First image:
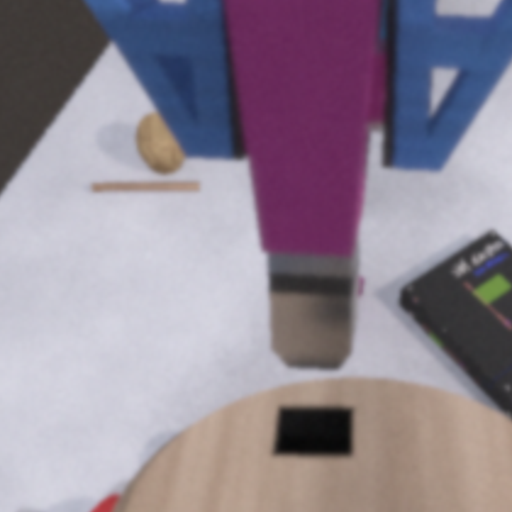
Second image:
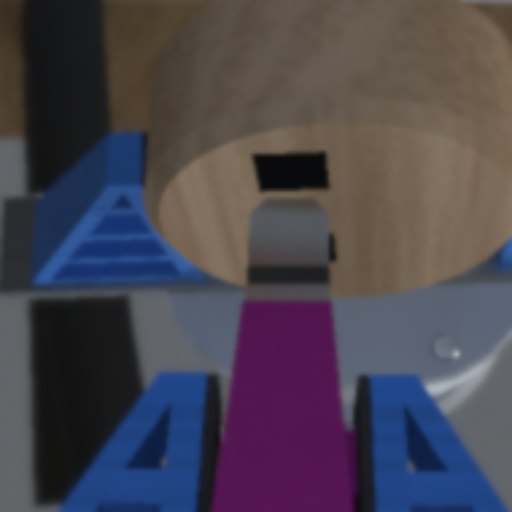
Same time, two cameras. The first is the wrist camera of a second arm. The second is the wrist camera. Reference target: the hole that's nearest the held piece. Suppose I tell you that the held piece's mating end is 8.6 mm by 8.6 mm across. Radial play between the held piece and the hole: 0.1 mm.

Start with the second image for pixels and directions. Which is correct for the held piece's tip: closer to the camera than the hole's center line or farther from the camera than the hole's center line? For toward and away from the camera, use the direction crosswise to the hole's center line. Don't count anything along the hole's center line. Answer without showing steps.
closer
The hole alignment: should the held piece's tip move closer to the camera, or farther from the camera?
farther
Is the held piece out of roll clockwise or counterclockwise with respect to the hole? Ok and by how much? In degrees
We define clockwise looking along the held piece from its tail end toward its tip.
clockwise, 4 deg
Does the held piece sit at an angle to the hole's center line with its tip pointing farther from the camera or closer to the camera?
farther
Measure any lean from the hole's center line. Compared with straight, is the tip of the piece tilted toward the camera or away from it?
The tip is tilted 6° away from the camera.
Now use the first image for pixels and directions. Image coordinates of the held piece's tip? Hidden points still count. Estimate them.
(316, 357)
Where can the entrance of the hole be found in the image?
(314, 430)
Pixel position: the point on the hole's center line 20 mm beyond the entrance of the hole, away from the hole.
(311, 277)
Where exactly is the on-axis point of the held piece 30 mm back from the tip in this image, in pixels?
(313, 82)
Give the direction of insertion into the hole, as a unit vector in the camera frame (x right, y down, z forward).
[-0.03, 0.81, 0.59]
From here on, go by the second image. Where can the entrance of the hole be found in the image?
(291, 172)
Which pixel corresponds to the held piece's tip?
(290, 212)
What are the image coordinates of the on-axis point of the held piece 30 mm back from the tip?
(285, 469)
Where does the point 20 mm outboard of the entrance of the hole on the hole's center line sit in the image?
(290, 326)
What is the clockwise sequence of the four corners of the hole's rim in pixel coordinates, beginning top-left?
(251, 154), (326, 151), (330, 189), (259, 192)
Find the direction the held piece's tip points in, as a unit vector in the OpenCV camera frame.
[0.00, -0.79, 0.61]
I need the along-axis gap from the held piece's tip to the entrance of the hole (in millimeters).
8 mm
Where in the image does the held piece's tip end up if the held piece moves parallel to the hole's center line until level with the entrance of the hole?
(290, 156)
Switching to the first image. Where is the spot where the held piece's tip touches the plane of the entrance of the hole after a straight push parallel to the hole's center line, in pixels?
(317, 410)
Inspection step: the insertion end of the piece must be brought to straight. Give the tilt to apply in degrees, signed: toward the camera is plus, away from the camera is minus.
-6°
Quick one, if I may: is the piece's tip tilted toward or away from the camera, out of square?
Toward
